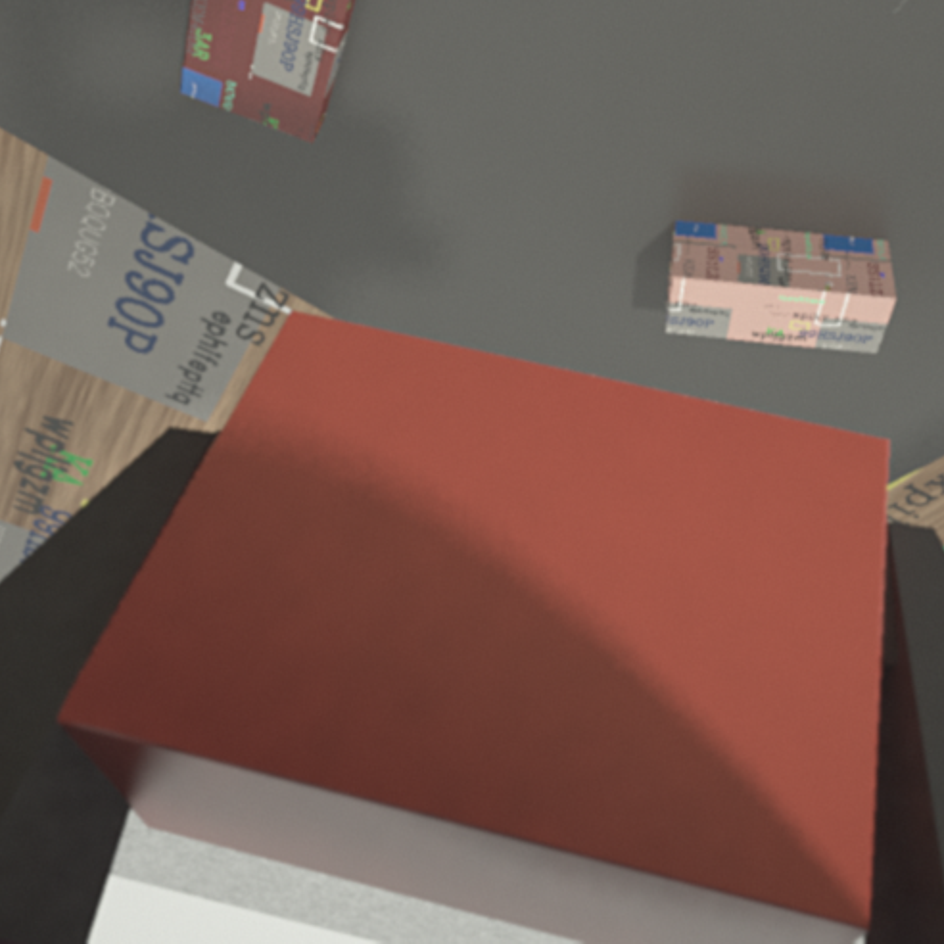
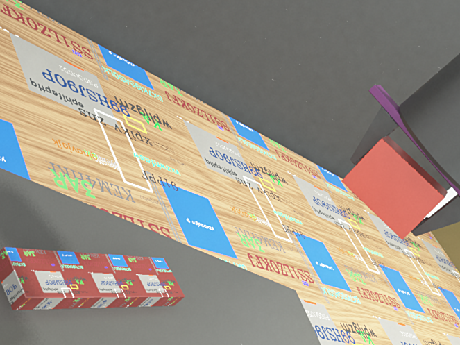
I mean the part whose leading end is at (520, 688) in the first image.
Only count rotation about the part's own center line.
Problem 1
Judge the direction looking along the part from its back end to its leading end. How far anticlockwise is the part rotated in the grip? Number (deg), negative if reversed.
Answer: -6
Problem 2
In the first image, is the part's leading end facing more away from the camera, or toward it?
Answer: Away
